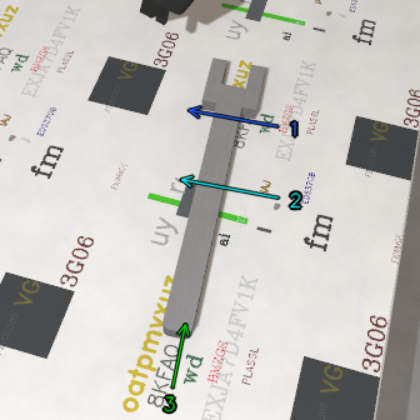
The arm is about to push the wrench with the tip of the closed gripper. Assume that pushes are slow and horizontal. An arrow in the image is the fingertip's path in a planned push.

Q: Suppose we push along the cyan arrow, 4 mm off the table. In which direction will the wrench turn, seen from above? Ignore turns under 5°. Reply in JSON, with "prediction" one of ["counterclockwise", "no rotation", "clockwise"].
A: {"prediction": "clockwise"}
